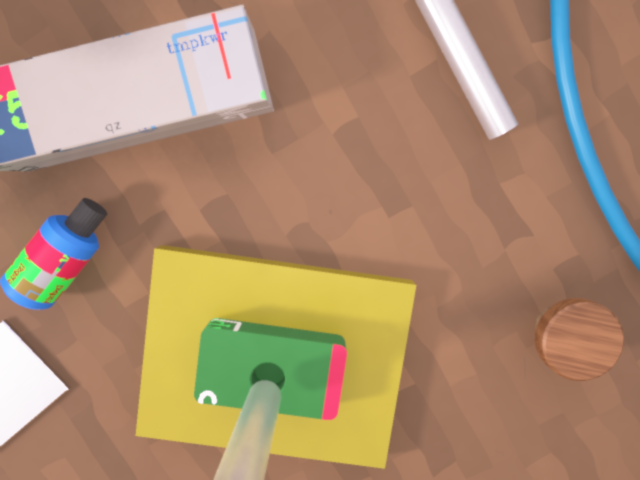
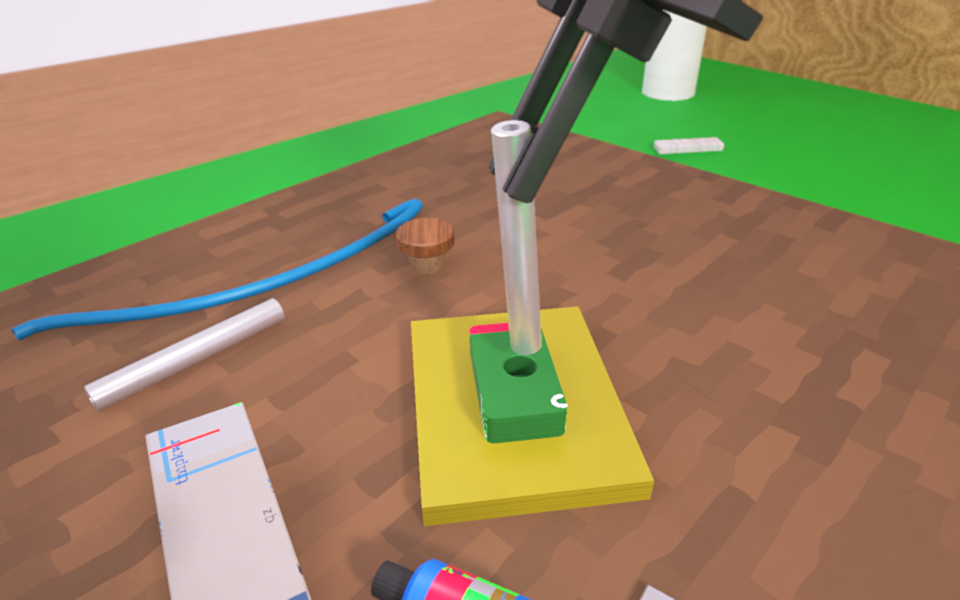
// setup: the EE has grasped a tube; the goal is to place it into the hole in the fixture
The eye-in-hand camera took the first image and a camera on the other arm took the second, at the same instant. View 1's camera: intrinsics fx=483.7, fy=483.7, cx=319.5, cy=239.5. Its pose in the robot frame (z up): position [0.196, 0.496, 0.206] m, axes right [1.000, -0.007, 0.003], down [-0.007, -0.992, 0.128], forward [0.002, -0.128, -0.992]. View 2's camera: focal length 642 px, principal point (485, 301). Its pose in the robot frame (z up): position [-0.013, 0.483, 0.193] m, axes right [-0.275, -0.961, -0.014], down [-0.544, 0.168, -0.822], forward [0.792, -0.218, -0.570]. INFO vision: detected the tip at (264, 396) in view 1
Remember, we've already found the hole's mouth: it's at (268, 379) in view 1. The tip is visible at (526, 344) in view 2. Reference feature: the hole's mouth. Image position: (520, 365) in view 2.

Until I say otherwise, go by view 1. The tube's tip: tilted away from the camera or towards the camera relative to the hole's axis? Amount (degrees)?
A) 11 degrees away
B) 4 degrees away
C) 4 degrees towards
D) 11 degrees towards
B

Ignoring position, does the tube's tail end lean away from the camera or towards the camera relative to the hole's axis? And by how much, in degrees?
Towards, 4 degrees

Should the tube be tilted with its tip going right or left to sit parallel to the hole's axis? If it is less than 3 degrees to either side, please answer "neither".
neither
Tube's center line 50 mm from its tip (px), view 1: (243, 465)
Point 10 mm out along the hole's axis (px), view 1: (265, 390)
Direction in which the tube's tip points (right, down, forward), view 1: [0.00, -0.05, 1.00]
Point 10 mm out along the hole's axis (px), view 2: (520, 345)
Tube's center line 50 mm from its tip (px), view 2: (518, 235)
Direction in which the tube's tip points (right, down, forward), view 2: [0.09, 0.80, 0.59]
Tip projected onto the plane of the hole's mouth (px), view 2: (525, 364)
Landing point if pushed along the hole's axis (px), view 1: (267, 384)
